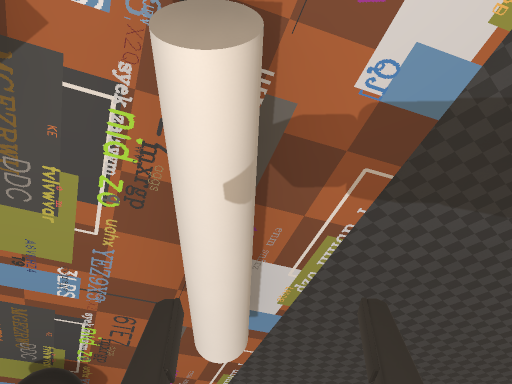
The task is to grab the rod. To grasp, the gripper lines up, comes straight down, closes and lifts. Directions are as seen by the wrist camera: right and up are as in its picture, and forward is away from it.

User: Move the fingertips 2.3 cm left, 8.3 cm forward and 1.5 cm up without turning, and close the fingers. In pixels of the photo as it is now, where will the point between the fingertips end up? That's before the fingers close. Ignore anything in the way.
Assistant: [216, 227]

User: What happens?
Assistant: It's held firmly, and lifts cleanly.

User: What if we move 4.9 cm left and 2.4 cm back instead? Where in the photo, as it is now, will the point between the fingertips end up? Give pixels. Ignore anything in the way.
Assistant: [52, 332]

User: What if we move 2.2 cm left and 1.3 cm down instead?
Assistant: [191, 354]

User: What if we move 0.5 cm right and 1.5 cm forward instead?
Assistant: [286, 292]

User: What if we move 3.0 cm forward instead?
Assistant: [268, 282]

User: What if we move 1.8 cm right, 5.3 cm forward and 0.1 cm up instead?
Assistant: [310, 268]

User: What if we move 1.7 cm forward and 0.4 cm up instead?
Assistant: [268, 279]
